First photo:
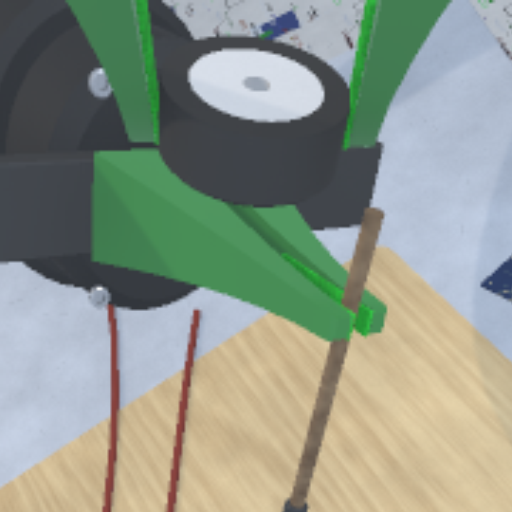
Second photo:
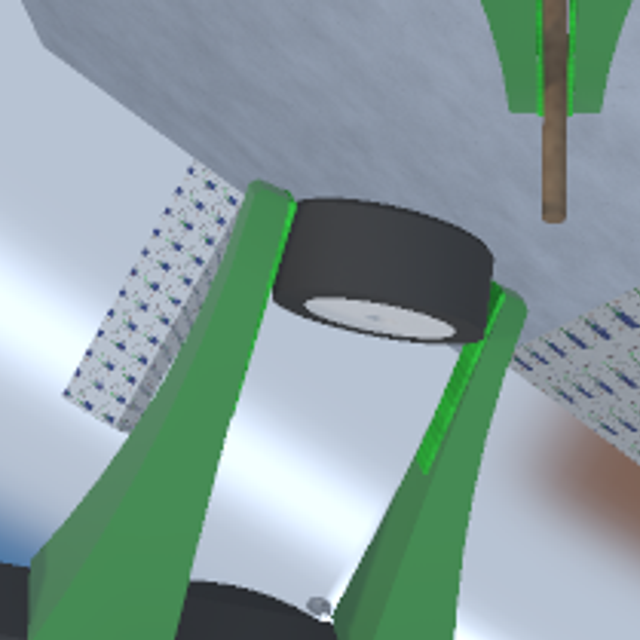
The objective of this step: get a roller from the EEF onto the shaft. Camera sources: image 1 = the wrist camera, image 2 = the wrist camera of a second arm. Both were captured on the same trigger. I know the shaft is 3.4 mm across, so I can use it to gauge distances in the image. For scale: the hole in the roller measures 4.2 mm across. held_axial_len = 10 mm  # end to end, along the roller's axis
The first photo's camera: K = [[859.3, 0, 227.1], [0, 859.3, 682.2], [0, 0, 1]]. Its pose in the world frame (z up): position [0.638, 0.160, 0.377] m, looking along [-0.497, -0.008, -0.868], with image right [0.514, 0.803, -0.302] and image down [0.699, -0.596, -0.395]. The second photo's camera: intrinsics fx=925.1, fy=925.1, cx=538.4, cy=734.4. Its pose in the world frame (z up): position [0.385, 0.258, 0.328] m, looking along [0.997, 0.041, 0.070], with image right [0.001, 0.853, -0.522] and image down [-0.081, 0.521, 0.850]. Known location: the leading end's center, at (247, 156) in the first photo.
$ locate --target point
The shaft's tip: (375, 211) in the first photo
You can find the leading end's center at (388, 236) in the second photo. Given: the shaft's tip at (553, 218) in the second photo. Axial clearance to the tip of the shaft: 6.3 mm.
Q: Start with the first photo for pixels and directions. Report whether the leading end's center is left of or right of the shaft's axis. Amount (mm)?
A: Left, 22.4 mm

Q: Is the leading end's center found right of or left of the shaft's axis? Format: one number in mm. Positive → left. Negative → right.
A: 22.4

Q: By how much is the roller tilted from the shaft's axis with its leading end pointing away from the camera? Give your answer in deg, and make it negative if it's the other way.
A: 10.9

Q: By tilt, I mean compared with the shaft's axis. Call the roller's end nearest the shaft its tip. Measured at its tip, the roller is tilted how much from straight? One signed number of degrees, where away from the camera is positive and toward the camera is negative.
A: +10.9°

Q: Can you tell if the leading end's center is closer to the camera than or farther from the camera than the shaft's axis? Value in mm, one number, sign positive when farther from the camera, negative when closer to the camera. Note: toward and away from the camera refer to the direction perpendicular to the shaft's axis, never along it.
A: -7.6

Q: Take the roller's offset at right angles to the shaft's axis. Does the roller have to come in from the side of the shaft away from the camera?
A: No

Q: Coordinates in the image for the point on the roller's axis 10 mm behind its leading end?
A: (256, 87)

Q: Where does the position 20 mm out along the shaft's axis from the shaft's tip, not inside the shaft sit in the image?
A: (411, 73)

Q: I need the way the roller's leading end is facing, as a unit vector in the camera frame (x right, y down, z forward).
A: [-0.11, 0.50, 0.86]

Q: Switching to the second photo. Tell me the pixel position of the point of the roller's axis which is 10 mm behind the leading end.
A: (381, 315)

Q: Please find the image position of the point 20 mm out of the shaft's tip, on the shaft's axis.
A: (552, 363)

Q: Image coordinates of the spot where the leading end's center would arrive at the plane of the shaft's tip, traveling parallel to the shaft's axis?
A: (388, 186)

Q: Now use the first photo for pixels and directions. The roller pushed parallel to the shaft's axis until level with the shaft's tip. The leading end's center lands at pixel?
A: (240, 199)
